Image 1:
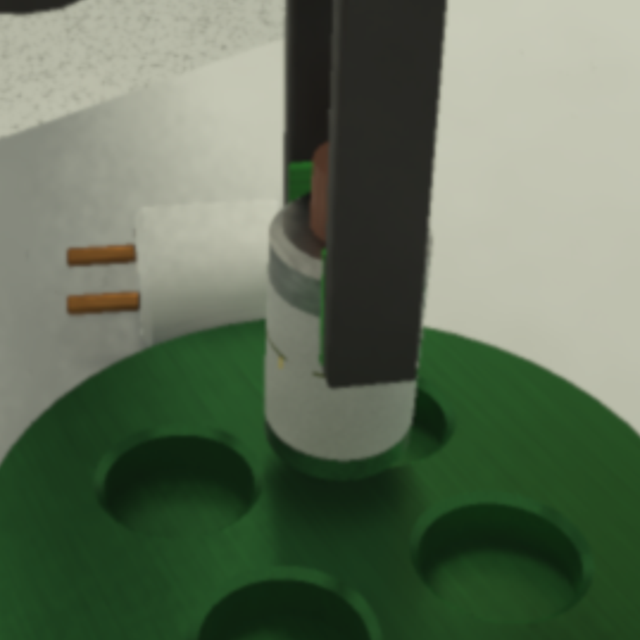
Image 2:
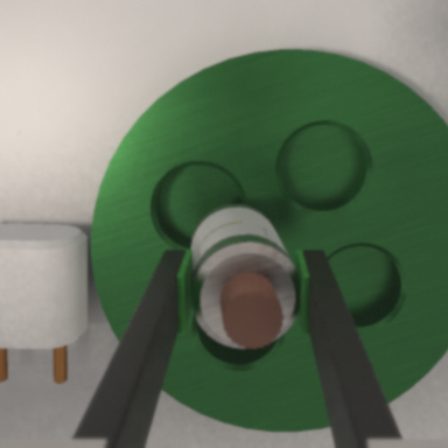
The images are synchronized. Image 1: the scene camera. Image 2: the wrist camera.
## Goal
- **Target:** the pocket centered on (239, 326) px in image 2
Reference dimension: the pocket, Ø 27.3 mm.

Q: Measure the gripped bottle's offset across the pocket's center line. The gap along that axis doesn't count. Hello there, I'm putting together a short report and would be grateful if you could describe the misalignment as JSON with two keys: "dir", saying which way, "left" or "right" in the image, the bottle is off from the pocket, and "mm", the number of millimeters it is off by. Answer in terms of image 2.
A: {"dir": "left", "mm": 1.1}

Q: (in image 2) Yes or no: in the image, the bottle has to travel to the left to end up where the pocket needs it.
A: No

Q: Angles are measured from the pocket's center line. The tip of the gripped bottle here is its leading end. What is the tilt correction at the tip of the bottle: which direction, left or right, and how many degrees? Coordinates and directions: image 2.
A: Right, 4°

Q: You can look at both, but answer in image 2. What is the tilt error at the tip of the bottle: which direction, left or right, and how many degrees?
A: Left, 4°

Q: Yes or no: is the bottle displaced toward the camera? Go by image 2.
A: Yes

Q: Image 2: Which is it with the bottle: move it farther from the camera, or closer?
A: Move it farther from the camera, 28.8 mm.
